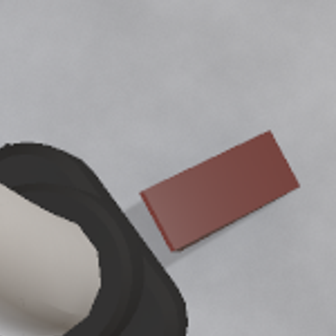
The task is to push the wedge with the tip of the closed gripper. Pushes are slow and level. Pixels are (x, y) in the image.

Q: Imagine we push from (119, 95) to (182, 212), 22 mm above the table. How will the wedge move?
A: It slides, and turns counterclockwise by about 35° (seen from above).
